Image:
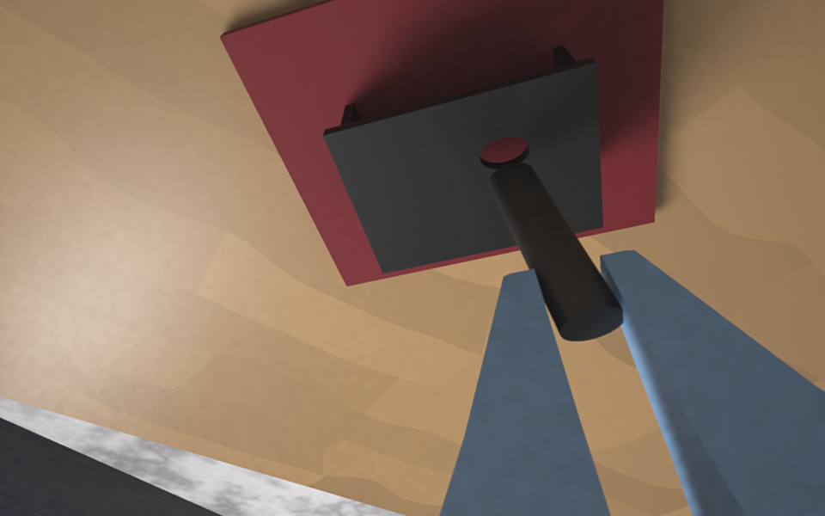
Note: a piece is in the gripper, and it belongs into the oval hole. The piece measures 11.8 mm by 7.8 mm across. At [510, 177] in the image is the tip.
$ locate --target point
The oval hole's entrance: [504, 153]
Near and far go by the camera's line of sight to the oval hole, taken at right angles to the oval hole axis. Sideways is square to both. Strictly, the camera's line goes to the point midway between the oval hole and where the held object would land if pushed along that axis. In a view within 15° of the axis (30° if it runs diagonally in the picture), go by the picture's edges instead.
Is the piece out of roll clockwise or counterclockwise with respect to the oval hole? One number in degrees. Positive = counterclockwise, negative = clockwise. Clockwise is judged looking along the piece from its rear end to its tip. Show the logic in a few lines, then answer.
Across its tip, its midline runs from [489, 183] to [532, 170]
Matched to the oval hole, that would run from [489, 183] to [532, 170]
So it's rolled about 0°
Answer: 0
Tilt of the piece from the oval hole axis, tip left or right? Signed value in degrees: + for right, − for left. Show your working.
Tip at [510, 177]
50 mm back along its center line: [586, 314]
If it were straight, that would be at [553, 322]
The difference has a component of 34.9 px right
At about 5.78 px/mm, that's 34.9 / 5.78 = 6.0 mm
Its rear end leans asin(6.0 / 50) = 7° that way, so its tip points left
Answer: -7
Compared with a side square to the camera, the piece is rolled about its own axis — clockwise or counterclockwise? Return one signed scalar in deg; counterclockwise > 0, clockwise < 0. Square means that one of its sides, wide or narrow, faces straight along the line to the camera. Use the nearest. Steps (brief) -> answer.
Across its tip, its midline runs from [489, 183] to [532, 170]
Square to the camera, that would run from [490, 188] to [531, 165]
So it's rolled about 15° clockwise
Answer: -15
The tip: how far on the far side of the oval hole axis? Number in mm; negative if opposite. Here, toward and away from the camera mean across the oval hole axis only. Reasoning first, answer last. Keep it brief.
Tip at [510, 177], oval hole at [504, 153]
Gap along the axis ≈ 8.0 mm
Pushed straight in, it lands at [506, 161]
Its miss has a component of 8.6 px away from the camera
Scale that way ≈ 3.22 px/mm
Offset = 8.6 / 3.22 = 2.7 mm
Answer: 2.7
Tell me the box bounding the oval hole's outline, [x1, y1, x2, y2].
[479, 136, 529, 169]
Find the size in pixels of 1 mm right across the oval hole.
3.8
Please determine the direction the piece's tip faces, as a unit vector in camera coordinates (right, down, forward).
[-0.12, -0.61, 0.79]
